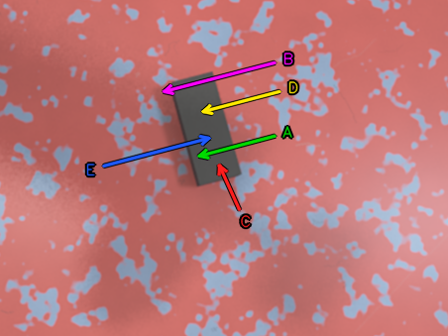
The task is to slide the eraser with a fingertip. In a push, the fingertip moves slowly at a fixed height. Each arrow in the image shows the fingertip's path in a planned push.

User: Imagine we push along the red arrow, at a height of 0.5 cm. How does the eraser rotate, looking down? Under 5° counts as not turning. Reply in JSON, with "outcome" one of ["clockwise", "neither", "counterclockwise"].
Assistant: {"outcome": "neither"}

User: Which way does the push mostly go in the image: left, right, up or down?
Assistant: up

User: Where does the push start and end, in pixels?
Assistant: From (239, 209) to (219, 165)
